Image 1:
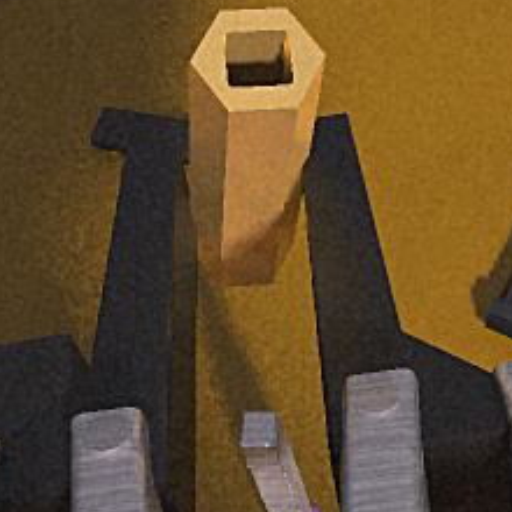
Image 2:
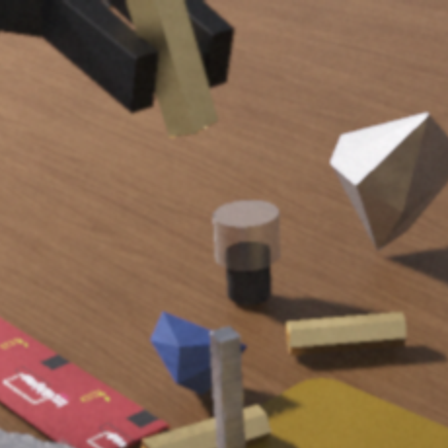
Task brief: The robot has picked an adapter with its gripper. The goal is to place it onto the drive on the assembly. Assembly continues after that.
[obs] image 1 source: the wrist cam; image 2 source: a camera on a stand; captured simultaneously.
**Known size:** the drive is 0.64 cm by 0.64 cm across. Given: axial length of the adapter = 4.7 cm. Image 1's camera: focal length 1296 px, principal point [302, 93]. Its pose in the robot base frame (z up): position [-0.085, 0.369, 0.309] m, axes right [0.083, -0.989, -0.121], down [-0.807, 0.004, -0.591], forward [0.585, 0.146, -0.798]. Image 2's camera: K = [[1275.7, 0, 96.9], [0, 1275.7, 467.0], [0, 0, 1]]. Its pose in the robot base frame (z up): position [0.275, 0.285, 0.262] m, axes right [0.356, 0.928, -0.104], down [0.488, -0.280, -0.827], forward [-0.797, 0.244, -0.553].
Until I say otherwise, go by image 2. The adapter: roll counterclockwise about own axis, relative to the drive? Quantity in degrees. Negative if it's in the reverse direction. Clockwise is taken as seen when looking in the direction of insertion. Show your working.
Across its leading end, its midline runs from [170, 137] to [214, 113]
Matched to the drive, that would run from [168, 136] to [216, 113]
So it's rolled about 11° counterclockwise
=> 11
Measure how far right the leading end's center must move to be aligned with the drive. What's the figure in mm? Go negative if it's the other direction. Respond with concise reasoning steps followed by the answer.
Leading end at [192, 125], drive at [224, 332]
Gap along the axis ≈ 58.9 mm
Pushed straight on, it lands at [206, 342]
Its miss has a component of 18.6 px left
Scale that way ≈ 3.78 px/mm
Offset = 18.6 / 3.78 = 4.9 mm
=> 4.9
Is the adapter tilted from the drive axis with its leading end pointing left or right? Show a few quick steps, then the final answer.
Leading end at [192, 125]
20 mm back along its center line: [168, 44]
If it were straight, that would be at [187, 40]
The difference has a component of 19.1 px left
At about 4.35 px/mm, that's 19.1 / 4.35 = 4.4 mm
Its tail end leans asin(4.4 / 20) = 13° that way, so its leading end points right
=> Right
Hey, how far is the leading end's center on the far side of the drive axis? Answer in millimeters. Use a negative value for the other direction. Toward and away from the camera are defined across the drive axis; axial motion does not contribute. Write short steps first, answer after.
Image 2: leading end at [192, 125], drive at [224, 332]
Image 1: leading end at [242, 244], drive at [258, 427]
Let g be the gap along the axis, d the offset away from image 2's camera, and s the offset to the right in image 2
s ≈ -4.9 mm
In image 2 it looks 49.7 mm out along the axis: 0.88 g + 0.47 d = 49.7
In image 1 it looks 22.9 mm out along the axis: 0.4 g - 0.59 d + 0.7 s = 22.9
Solving: g = 59.0 mm, d = -4.7 mm
=> -4.7
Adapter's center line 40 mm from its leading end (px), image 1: [255, 92]
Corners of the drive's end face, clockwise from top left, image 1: [244, 412], [275, 413], [272, 443], [241, 442]
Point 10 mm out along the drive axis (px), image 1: [249, 404]
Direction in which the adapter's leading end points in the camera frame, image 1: [-0.08, 0.51, 0.86]
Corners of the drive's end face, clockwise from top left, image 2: [211, 331], [229, 326], [238, 334], [220, 339]
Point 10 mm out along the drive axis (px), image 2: [222, 298]
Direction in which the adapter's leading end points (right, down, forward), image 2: [0.32, 0.79, 0.52]
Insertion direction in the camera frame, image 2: [0.10, 0.83, 0.55]
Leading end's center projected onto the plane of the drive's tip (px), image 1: [296, 416]
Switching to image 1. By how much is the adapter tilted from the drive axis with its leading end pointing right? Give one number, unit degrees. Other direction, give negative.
-9
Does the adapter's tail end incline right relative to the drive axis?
Yes
